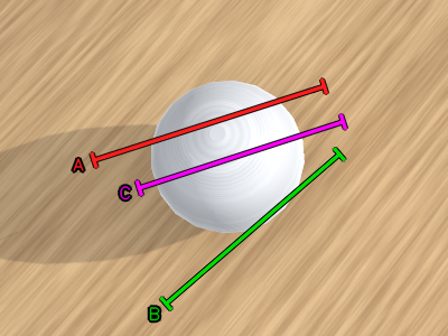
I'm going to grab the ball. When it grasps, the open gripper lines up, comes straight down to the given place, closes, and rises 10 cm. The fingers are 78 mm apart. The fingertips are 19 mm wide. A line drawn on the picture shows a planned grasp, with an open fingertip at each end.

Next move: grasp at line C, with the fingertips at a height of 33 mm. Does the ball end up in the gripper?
Yes
